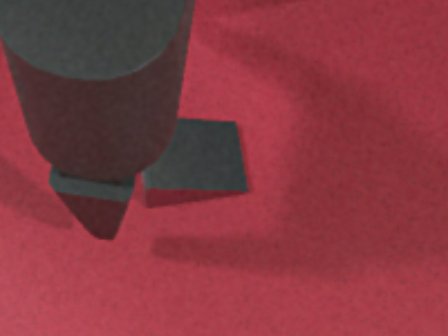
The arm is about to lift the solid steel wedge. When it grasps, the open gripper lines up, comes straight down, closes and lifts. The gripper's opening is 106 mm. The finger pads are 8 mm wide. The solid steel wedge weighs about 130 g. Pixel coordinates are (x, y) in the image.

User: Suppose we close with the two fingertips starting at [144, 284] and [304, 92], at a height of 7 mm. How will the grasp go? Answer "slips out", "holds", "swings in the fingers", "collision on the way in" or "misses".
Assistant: slips out
